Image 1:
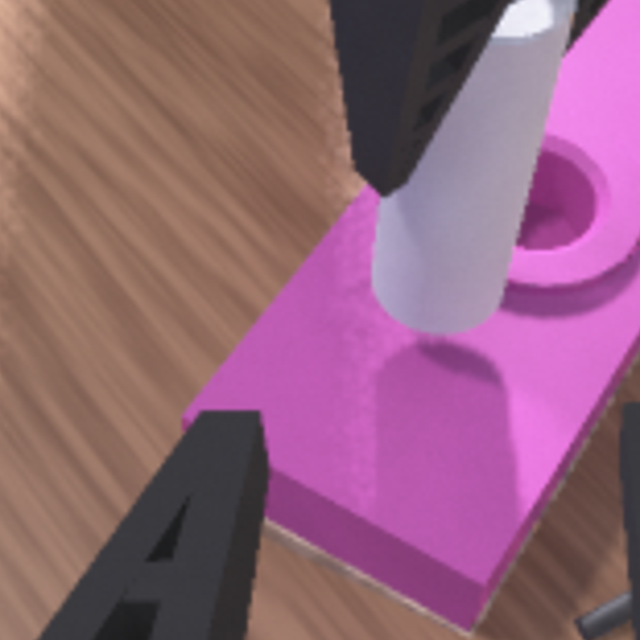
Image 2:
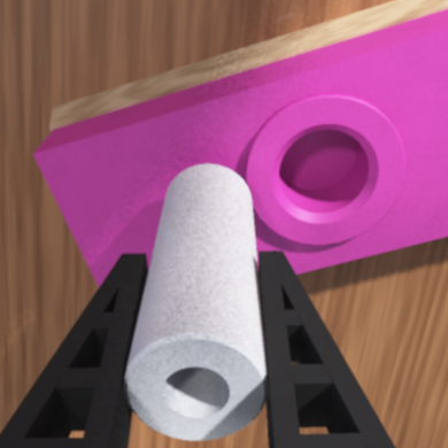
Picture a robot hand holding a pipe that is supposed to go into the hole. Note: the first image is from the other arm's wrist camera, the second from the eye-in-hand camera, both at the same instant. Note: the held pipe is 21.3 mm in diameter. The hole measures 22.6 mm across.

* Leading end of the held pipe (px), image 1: (438, 278)
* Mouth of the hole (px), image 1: (535, 190)
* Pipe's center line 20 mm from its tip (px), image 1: (452, 201)
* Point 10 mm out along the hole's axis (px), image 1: (544, 153)
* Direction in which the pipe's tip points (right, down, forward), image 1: [-0.14, 0.49, 0.86]
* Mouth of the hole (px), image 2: (325, 176)
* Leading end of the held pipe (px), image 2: (208, 204)
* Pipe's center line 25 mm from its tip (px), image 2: (205, 256)
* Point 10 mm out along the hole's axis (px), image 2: (331, 192)
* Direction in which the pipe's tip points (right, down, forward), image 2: [0.00, -0.50, 0.87]
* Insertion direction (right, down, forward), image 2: [0.00, -0.50, 0.87]
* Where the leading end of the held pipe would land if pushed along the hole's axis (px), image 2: (209, 195)
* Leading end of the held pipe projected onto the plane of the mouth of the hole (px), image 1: (434, 298)
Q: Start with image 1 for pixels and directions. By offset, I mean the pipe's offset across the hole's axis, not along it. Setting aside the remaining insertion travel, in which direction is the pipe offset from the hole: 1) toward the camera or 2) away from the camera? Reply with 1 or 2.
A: 1
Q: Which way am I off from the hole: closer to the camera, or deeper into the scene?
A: Closer to the camera.
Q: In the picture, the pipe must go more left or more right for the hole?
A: More right
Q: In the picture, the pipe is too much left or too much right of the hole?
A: Too much left
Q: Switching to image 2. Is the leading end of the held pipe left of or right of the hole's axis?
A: Left
